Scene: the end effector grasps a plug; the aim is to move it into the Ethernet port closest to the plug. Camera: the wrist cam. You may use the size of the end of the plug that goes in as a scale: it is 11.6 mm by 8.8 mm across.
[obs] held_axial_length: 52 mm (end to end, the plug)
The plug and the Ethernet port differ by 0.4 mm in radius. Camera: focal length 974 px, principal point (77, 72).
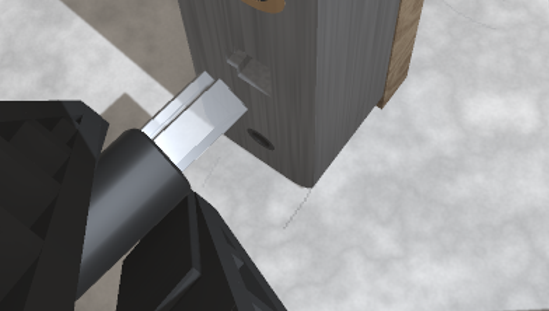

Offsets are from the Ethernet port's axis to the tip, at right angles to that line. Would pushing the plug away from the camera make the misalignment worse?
No

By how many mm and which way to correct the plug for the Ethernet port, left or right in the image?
1.1 mm right

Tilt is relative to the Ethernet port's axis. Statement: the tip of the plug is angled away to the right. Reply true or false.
true

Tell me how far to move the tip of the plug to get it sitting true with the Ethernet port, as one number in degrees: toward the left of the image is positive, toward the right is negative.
7.6°
